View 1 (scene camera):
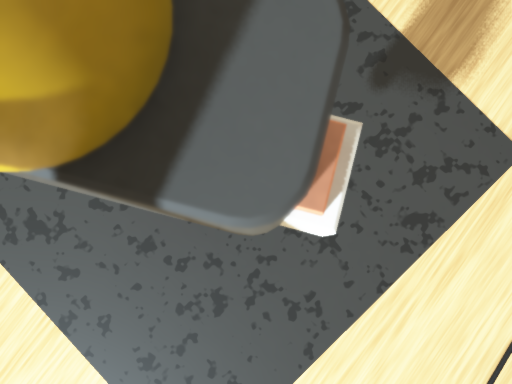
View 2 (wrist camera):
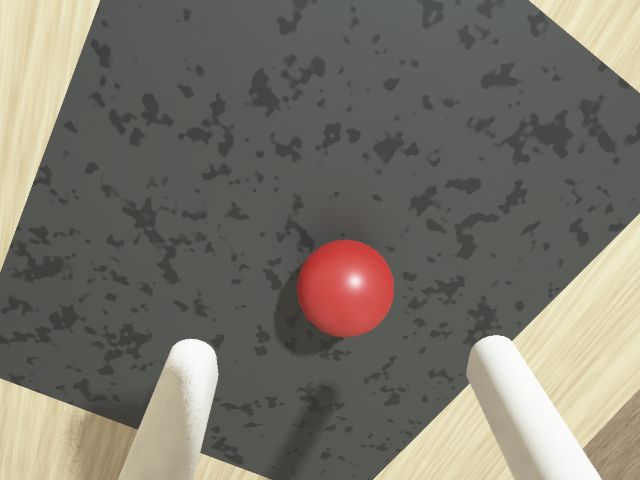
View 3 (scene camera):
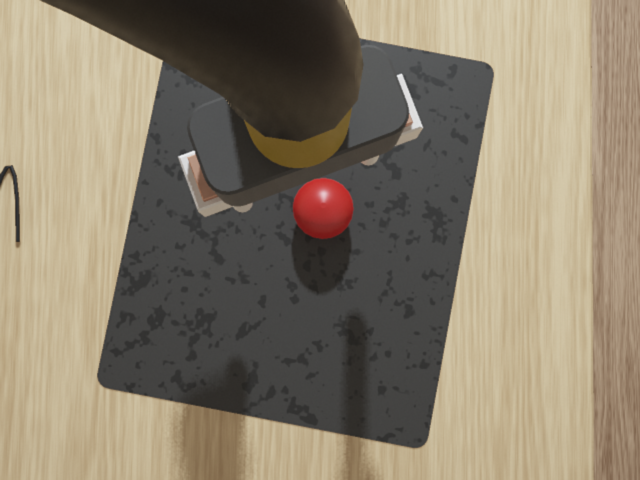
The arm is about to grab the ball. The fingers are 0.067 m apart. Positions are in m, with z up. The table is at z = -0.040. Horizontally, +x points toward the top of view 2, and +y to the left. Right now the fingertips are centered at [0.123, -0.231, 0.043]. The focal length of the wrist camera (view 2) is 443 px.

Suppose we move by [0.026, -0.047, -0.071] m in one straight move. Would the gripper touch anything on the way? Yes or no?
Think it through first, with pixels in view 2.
Path of the gripper's tip: [343, 360] to [452, 181]
Height above the table: 0.083 m to 0.012 m
Nothing is in the way.
Answer: No

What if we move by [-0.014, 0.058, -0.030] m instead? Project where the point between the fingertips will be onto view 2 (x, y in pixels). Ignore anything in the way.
[165, 336]

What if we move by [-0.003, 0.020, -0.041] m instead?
[277, 289]
